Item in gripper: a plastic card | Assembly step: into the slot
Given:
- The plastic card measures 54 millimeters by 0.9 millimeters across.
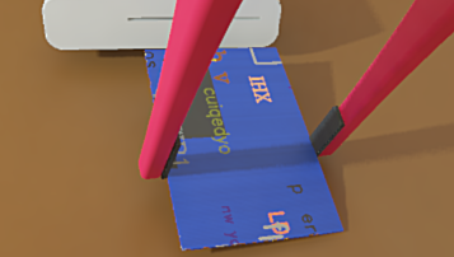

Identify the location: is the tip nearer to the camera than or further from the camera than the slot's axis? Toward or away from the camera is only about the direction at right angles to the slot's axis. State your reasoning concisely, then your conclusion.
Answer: Tip at x=211, y=48, slot at x=194, y=18
Gap along the axis ≈ 13.3 mm
Pushed straight in, it lands at x=209, y=30
Its miss has a component of 13.6 px further from the camera
Scale that way ≈ 2.04 px/mm
Offset = 13.6 / 2.04 = 6.7 mm
=> further

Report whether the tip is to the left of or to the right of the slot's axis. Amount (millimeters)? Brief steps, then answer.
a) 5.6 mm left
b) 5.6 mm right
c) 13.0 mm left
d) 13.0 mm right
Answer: Tip at x=211, y=48, slot at x=194, y=18
Gap along the axis ≈ 13.3 mm
Pushed straight in, it lands at x=209, y=30
Its miss has a component of 13.5 px to the right
Scale that way ≈ 2.43 px/mm
Offset = 13.5 / 2.43 = 5.6 mm
=> b

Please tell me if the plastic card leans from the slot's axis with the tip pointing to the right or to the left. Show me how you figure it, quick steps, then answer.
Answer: Tip at x=211, y=48
50 mm back along its center line: x=240, y=150
If it were straight, that would be at x=222, y=134
The difference has a component of 16.7 px to the right
At about 2.94 px/mm, that's 16.7 / 2.94 = 5.7 mm
Its back end leans asin(5.7 / 50) = 7° that way, so its tip points to the left
=> left

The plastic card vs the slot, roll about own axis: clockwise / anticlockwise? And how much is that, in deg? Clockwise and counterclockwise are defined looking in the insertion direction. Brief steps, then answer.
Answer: Across its tip, its midline runs from x=148, y=50 to x=272, y=47
Matched to the slot, that would run from x=147, y=55 to x=273, y=43
So it's rolled about 6° clockwise
=> clockwise, 6°

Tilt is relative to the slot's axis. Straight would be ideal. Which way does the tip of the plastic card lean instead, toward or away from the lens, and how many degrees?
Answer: Toward the lens, 11°

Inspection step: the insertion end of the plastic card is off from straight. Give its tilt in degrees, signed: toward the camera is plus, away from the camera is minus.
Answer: 11°
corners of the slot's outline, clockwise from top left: x=129, y=17, x=259, y=16, x=259, y=20, x=129, y=21
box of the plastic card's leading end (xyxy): [148, 47, 272, 51]
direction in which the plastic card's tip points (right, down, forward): [-0.22, -0.74, 0.63]
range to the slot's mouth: 24.9 cm
